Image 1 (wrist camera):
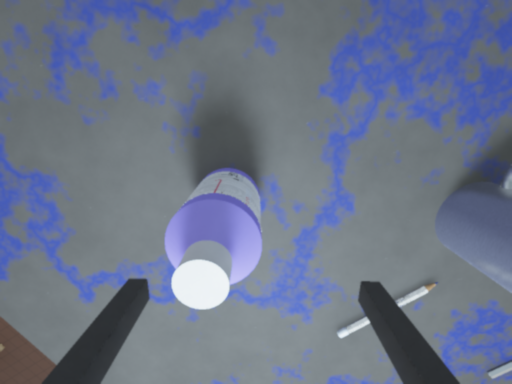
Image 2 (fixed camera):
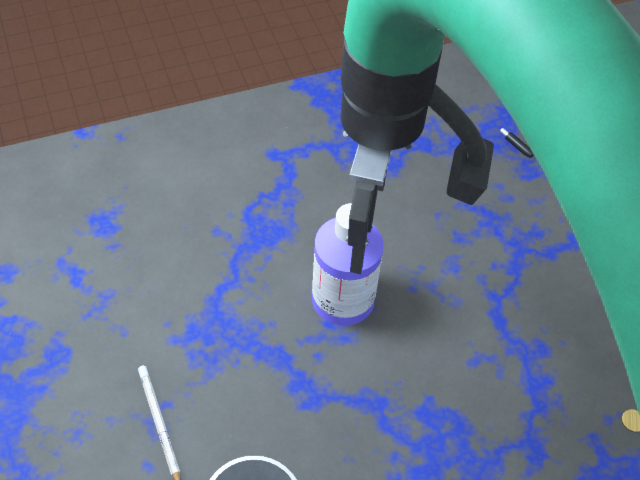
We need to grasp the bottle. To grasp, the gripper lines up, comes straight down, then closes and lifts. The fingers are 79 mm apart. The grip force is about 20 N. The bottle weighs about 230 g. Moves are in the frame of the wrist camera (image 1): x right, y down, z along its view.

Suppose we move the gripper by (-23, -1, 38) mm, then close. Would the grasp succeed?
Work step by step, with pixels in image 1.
Open fingertips: (135, 259) and (286, 261)
Their height above the table: 123 mm
Way in: clear.
The fingers overlap it by 11 mm from their tips.
Width at the pads: 26 mm
Once gripped, the pads press on it about 10° from head-on.
Weight: about 230 g
Center of mass: (221, 221), 7 mm horizontally from the middle of where it's gripped
The pads can hold that.
Answer: Yes.
